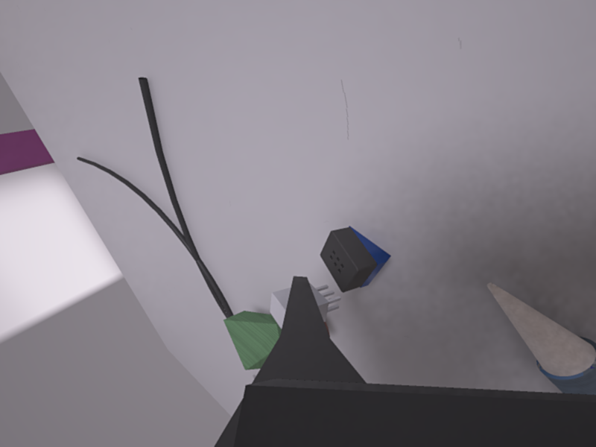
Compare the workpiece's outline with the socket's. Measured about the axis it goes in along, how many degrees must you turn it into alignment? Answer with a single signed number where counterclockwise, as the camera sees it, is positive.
-23 degrees
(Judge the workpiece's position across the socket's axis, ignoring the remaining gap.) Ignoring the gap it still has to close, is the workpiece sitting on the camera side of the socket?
Yes
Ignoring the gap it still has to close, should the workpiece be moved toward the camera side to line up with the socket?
No
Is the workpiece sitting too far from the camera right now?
No
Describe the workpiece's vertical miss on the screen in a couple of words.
Too far down
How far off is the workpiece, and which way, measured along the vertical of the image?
11.9 mm toward the bottom
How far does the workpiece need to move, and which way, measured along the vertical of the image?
11.9 mm toward the top
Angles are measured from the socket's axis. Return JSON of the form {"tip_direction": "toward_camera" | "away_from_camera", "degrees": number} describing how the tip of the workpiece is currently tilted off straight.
{"tip_direction": "away_from_camera", "degrees": 5}
